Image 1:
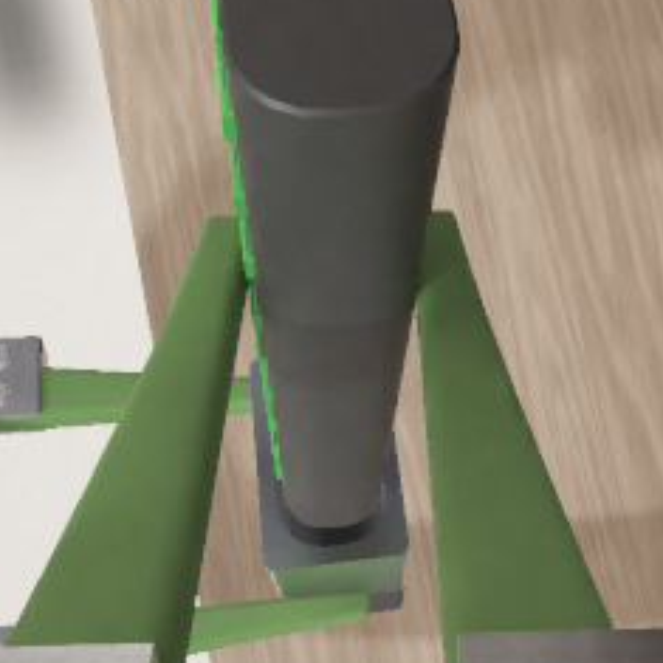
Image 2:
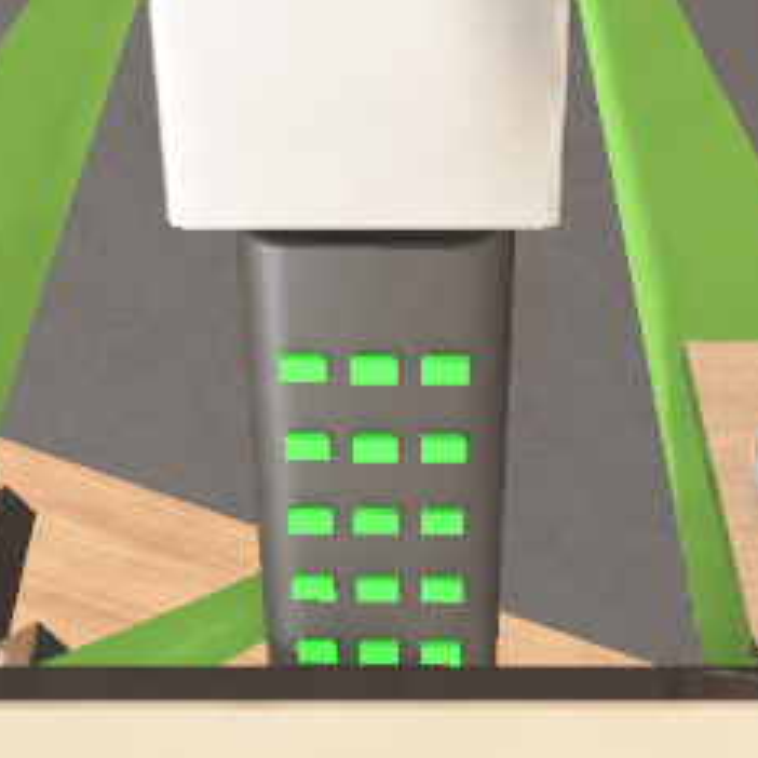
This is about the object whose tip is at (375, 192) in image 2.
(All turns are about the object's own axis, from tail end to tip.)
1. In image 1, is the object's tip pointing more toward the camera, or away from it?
away
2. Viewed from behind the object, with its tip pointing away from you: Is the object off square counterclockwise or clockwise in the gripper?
counterclockwise
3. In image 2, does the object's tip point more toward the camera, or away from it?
toward
